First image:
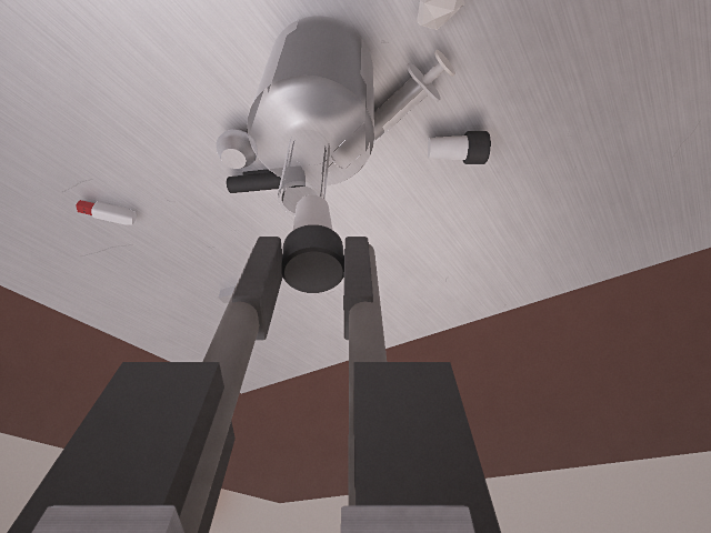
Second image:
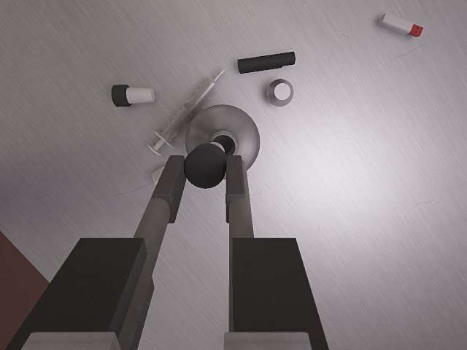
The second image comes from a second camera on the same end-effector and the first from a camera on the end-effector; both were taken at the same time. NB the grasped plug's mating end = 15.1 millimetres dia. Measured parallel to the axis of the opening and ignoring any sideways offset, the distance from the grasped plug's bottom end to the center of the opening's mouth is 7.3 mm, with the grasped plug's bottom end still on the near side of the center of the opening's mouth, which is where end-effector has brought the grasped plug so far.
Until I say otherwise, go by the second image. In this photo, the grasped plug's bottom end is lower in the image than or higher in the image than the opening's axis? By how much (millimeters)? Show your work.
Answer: Tip at [214, 152], opening at [223, 147]
Gap along the axis ≈ 7.3 mm
Pushed straight in, it lands at [214, 151]
Its miss has a component of 3.8 px toward the bottom of the picture
Scale that way ≈ 1.54 px/mm
Offset = 3.8 / 1.54 = 2.5 mm
=> 2.5 mm lower

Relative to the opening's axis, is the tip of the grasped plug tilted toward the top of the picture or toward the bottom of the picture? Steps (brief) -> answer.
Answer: Tip at [214, 152]
30 mm back along its center line: [206, 165]
If it were straight, that would be at [212, 158]
The difference has a component of 7.3 px toward the bottom of the picture
At about 1.93 px/mm, that's 7.3 / 1.93 = 3.8 mm
Its tail end leans asin(3.8 / 30) = 7° that way, so its tip points toward the top of the picture
=> up
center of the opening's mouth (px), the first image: [301, 200]
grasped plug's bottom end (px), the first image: [312, 208]
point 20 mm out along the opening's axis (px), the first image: [295, 235]
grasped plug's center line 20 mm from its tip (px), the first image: [313, 240]
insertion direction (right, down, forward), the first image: [0.03, -0.76, 0.65]
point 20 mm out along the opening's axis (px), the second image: [223, 150]
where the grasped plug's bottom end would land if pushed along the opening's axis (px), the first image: [314, 196]
